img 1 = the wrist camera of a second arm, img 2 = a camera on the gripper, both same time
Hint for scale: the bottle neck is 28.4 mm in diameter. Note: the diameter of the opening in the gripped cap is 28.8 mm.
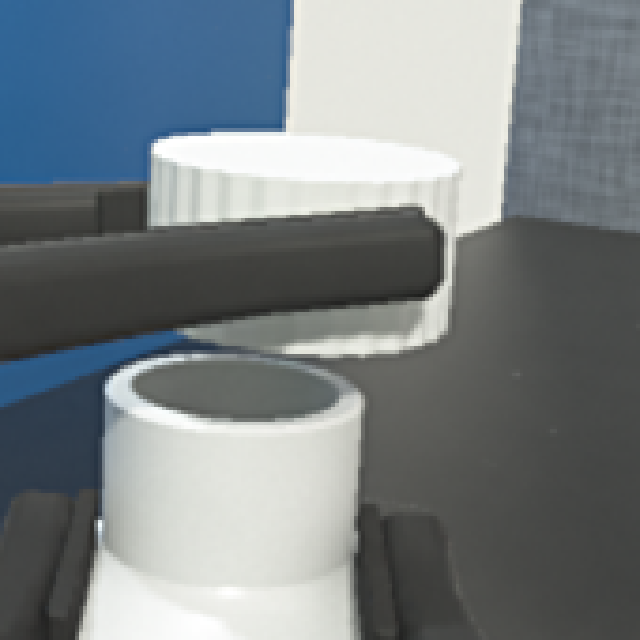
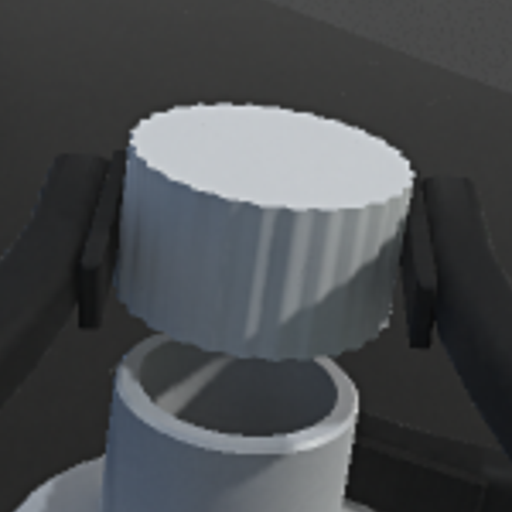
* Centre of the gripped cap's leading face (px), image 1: x=295, y=314
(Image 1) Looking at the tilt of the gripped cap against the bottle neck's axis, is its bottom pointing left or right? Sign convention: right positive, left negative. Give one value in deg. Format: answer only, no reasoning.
0
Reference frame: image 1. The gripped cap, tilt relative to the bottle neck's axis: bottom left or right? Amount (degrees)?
0°
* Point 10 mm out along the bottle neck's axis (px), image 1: x=240, y=299
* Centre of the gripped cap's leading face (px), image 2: x=252, y=290
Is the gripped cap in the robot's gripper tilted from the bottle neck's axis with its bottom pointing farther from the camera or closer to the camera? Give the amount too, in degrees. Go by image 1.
0°
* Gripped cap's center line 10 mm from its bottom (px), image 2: x=263, y=212
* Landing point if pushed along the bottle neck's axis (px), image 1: x=290, y=387
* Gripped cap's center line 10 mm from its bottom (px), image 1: x=301, y=224
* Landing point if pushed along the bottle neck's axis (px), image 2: x=242, y=355
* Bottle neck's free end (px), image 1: x=235, y=388
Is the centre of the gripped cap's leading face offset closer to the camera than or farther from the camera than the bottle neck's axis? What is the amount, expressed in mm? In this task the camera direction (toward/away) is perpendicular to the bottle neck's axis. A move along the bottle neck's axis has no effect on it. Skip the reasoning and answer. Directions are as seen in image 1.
1.4 mm farther
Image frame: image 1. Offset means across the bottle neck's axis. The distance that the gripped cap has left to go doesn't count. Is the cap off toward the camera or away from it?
away
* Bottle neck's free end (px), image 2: x=238, y=381
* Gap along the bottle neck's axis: 8.5 mm
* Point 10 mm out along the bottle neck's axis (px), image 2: x=250, y=302
